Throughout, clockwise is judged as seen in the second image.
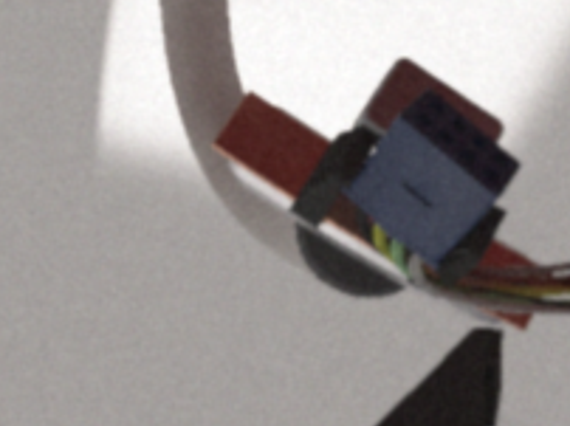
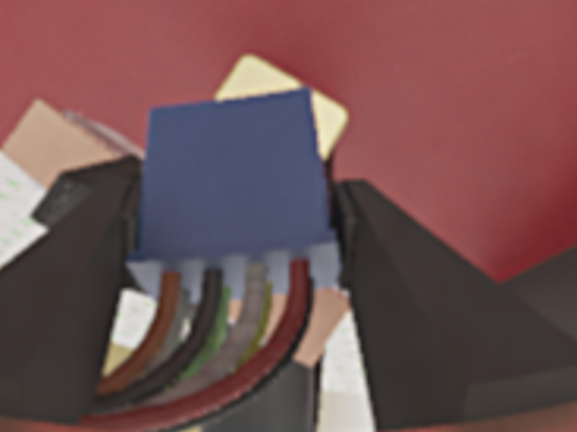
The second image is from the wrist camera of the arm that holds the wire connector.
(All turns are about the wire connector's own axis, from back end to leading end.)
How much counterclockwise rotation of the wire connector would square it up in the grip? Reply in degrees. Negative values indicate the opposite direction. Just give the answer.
-11.5
